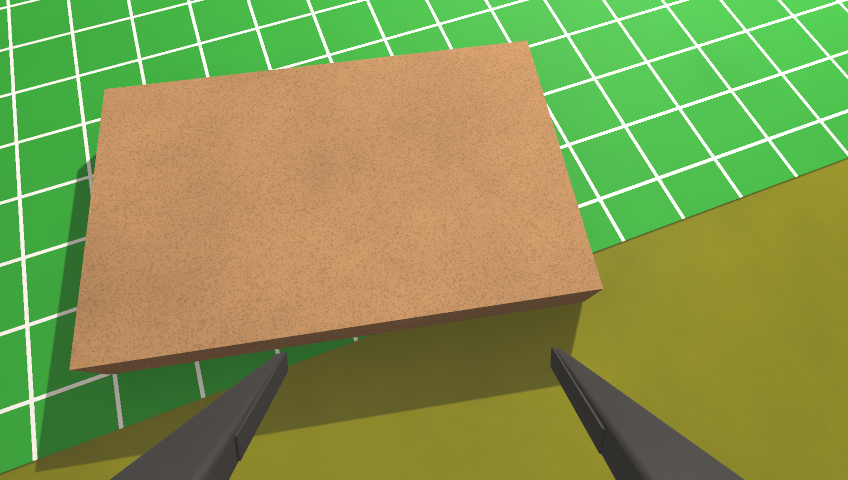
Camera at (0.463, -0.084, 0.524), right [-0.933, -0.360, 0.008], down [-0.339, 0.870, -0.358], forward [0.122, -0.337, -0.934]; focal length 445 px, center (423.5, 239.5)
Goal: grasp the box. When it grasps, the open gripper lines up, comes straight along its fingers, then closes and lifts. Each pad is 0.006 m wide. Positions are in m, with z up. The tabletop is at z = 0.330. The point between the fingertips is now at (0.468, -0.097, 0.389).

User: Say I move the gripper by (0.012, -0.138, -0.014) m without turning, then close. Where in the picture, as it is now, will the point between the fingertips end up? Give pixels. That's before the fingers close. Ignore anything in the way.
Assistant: (510, 47)

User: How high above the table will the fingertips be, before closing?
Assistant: 0.044 m

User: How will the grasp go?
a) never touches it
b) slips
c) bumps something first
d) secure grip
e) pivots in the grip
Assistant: a
